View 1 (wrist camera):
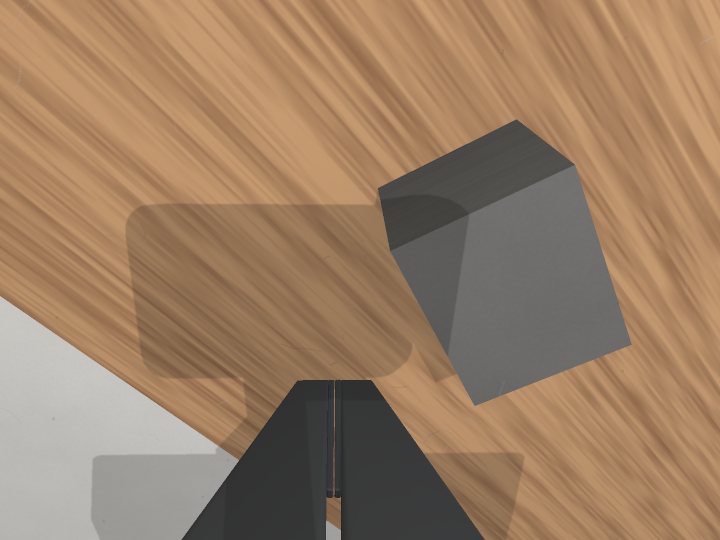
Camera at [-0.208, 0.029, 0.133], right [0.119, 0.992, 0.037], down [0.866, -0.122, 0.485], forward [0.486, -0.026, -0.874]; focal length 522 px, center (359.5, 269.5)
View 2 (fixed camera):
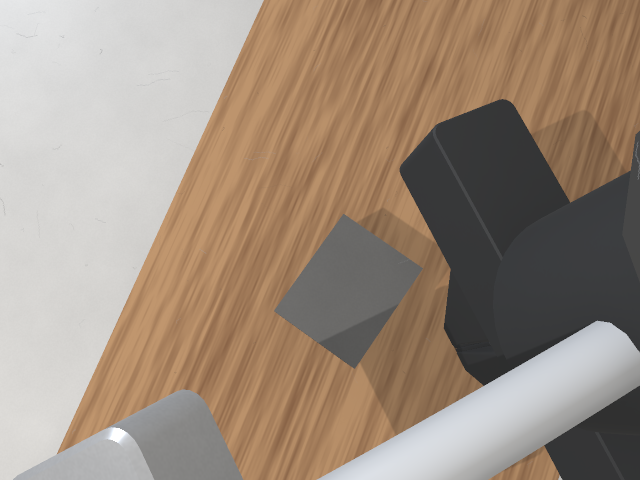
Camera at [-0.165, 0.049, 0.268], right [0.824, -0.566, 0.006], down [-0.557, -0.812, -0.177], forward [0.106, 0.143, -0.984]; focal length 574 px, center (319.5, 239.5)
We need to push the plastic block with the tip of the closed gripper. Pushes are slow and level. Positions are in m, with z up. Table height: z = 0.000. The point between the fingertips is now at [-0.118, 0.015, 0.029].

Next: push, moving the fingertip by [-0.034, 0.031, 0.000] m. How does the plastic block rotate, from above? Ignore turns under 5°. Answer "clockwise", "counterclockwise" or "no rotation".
clockwise

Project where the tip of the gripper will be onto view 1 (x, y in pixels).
[450, 251]

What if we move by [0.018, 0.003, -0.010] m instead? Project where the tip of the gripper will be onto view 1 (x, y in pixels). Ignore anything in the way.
[352, 406]

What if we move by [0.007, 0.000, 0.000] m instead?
[338, 404]

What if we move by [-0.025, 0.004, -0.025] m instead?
[336, 253]

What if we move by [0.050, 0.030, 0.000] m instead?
[455, 498]
